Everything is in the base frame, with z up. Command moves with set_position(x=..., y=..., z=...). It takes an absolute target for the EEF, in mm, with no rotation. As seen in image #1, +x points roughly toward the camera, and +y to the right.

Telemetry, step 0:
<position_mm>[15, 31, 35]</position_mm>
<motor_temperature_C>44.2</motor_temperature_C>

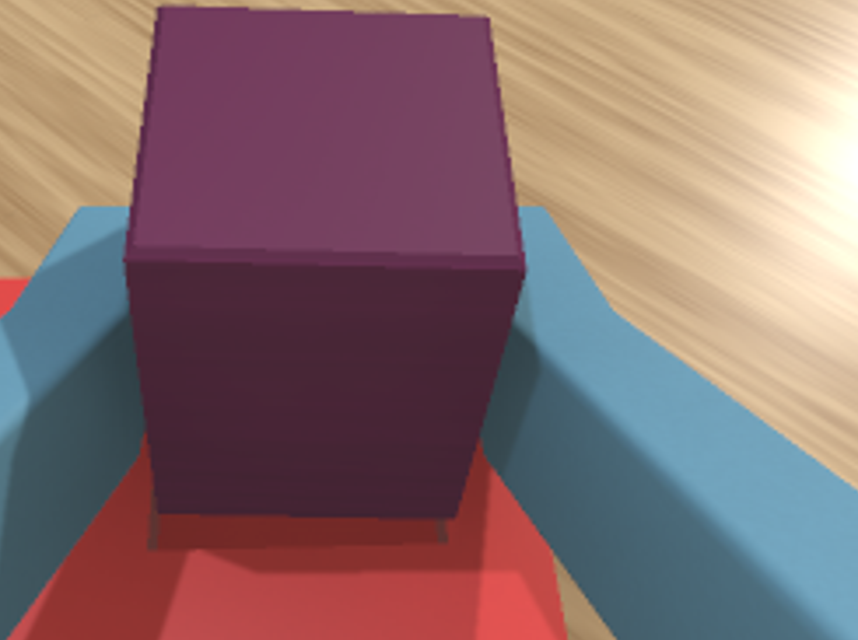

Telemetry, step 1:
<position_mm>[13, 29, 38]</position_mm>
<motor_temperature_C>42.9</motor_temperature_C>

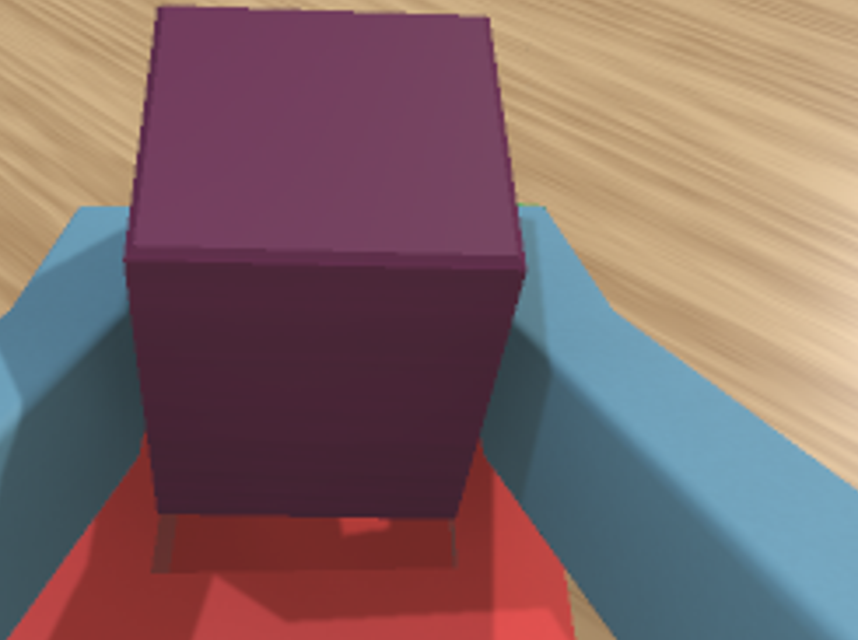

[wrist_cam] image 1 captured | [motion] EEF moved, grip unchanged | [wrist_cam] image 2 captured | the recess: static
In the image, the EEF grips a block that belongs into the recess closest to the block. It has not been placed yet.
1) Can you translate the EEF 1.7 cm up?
set_position(x=13, y=29, z=55)
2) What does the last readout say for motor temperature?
42.9 C
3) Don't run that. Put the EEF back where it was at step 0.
set_position(x=15, y=31, z=35)
